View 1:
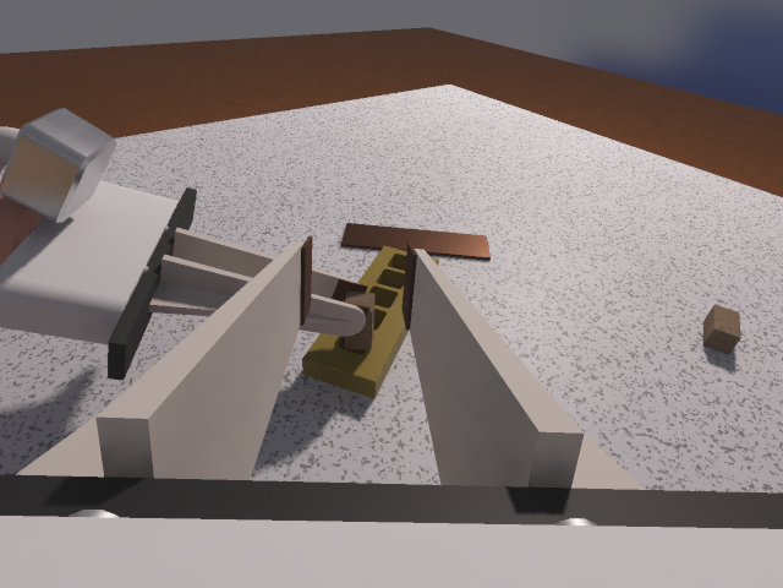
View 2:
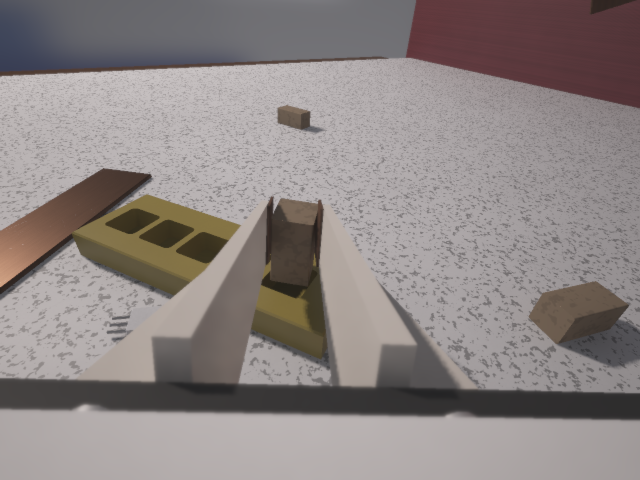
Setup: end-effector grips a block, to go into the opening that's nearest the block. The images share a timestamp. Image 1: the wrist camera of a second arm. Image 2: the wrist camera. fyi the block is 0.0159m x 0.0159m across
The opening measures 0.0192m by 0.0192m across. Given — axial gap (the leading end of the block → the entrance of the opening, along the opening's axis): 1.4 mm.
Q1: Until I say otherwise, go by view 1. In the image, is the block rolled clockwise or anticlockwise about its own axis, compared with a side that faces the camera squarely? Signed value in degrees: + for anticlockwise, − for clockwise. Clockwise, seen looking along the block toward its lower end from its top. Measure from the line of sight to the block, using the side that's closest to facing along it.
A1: -6

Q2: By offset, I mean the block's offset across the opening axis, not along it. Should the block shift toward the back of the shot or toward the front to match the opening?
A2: Toward the back

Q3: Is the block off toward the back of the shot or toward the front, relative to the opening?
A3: Toward the front

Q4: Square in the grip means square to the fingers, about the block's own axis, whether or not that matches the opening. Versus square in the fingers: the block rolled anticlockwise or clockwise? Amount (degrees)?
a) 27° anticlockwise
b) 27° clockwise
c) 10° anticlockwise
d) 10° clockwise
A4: d

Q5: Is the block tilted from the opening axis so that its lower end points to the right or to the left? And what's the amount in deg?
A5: 1° right

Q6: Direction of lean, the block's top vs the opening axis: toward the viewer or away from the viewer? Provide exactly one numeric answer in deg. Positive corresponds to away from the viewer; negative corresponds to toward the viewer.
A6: -2

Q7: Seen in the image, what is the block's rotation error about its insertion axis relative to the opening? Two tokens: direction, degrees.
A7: anticlockwise 17

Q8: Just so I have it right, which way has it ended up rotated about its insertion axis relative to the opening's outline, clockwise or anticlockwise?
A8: Anticlockwise
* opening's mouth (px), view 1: (354,339)
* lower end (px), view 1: (359,339)
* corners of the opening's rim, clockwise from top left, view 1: (346,325), (374,334), (362,355), (332,345)
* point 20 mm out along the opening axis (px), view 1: (354,314)
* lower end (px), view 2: (292,271)
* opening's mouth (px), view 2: (289,277)
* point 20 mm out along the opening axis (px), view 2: (289,240)
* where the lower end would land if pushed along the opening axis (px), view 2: (292,273)
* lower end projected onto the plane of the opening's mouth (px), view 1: (359,341)
